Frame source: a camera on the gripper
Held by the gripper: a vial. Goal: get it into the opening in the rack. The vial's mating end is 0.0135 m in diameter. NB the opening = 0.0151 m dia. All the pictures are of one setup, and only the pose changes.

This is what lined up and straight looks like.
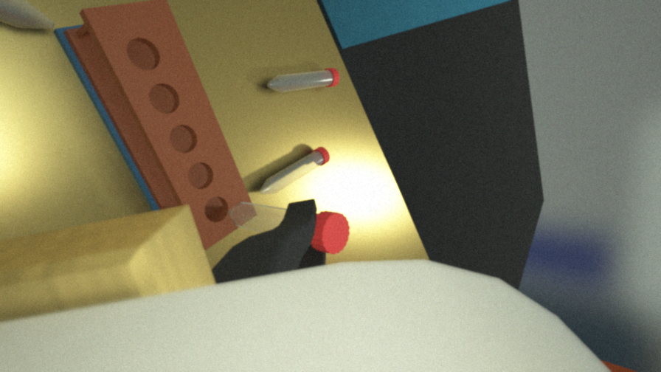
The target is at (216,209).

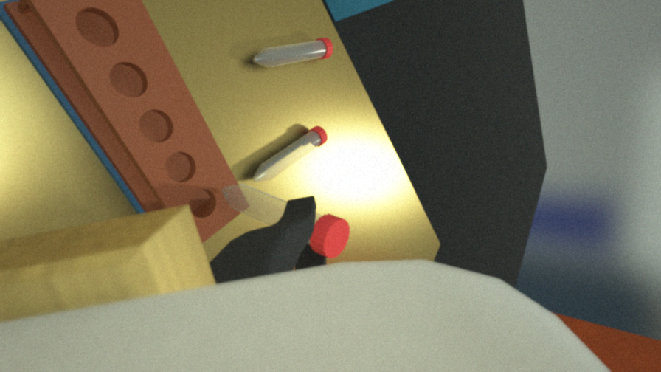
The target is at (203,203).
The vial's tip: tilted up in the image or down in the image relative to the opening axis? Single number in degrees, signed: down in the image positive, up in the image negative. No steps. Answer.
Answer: -10
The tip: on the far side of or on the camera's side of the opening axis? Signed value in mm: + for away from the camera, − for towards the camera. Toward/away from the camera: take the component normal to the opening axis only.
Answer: 9.7
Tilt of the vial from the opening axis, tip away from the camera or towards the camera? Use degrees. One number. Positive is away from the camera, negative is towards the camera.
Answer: -6
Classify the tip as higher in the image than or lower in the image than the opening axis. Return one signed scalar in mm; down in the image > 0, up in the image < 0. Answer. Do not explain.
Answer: -8.7
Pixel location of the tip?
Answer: (224,190)

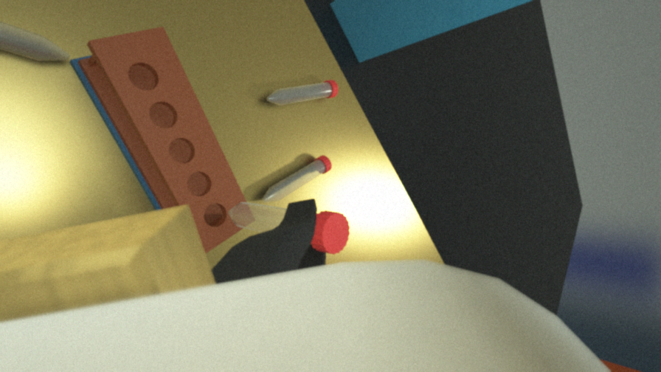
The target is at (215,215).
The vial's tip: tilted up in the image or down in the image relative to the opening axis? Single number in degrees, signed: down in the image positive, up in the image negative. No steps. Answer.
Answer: -2
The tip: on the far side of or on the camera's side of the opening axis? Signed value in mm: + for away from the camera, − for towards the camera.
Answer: -5.2
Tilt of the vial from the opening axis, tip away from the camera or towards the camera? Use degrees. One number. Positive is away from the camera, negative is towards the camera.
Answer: -5
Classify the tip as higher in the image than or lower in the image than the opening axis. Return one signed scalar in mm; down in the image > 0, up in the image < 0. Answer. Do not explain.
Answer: -2.9
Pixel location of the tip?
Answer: (231,212)

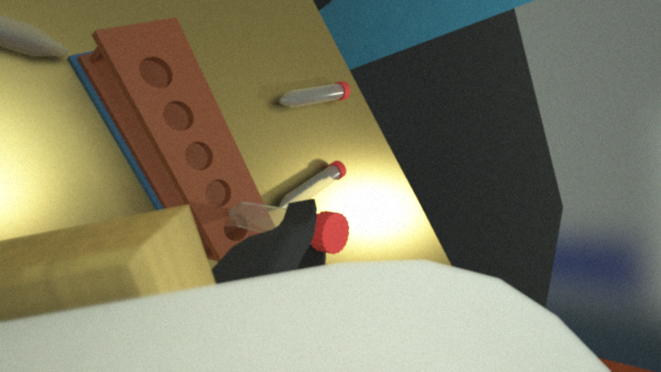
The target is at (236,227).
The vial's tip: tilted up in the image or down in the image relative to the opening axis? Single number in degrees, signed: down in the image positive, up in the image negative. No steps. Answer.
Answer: -5
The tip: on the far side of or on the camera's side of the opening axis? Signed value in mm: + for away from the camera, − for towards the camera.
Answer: -4.2
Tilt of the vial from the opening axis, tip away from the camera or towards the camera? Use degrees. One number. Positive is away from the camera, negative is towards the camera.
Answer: -3
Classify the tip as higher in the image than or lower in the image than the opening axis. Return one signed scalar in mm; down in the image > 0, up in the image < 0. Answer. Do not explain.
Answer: -8.3
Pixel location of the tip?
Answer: (231,212)
